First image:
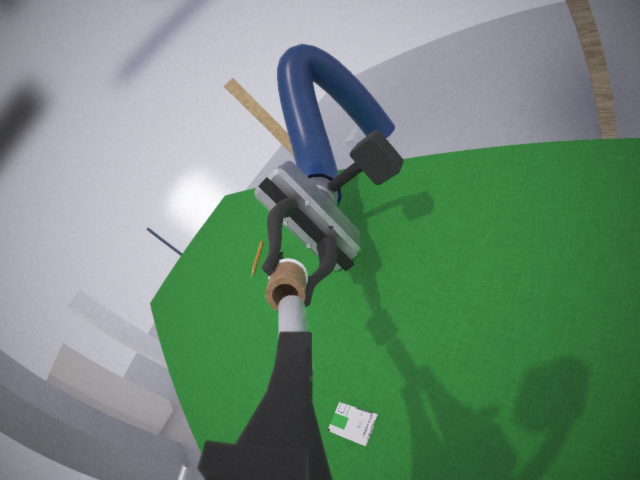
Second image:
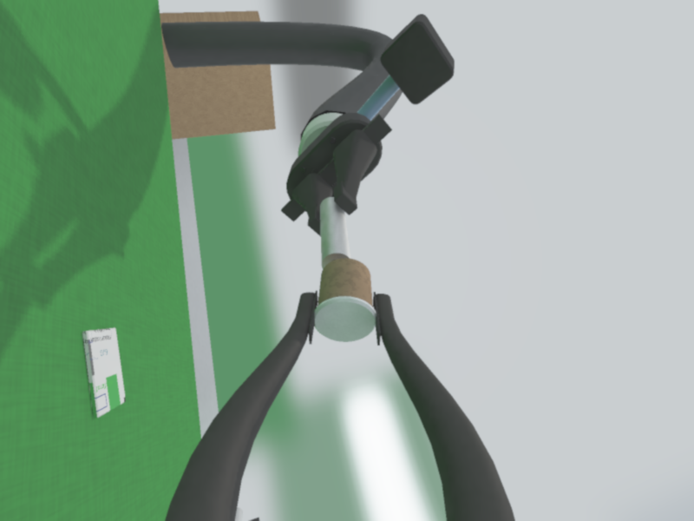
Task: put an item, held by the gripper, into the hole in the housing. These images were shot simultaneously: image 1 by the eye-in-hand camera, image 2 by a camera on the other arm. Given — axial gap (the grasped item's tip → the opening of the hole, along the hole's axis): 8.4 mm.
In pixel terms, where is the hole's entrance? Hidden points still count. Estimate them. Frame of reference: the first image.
[285, 295]
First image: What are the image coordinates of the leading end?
[291, 306]
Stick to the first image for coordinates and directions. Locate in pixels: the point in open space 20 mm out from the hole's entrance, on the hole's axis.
[282, 312]
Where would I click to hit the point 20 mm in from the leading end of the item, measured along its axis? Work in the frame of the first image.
[293, 326]
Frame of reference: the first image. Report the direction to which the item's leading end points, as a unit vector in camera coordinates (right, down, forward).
[-0.11, -0.33, 0.94]
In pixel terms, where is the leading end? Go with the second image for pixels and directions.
[336, 264]
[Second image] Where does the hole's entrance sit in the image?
[345, 277]
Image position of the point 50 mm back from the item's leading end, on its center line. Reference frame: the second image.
[332, 213]
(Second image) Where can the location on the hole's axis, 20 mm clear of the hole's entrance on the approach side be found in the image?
[346, 253]
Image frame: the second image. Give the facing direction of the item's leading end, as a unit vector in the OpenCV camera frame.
[0.07, 0.64, -0.76]
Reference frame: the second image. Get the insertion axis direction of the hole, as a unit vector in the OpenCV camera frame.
[-0.01, 0.62, -0.78]
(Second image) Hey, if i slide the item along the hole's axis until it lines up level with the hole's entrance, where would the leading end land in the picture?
[336, 275]
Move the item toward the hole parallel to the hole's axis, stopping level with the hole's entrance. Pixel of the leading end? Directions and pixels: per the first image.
[292, 299]
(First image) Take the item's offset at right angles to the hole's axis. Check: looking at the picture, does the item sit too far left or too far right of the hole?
Too far right
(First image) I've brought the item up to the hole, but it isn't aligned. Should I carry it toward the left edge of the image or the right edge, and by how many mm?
The left edge, 4.6 mm
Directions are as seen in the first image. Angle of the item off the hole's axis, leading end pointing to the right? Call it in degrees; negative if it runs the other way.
-4.9
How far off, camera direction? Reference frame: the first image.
2.1 mm too far from the camera.
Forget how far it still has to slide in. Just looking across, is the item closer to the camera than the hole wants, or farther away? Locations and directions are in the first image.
farther away
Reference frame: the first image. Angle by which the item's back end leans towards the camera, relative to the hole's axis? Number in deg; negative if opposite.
-1.7
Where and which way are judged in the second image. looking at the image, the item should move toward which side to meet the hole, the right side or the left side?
the right side
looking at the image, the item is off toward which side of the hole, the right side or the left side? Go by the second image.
the left side
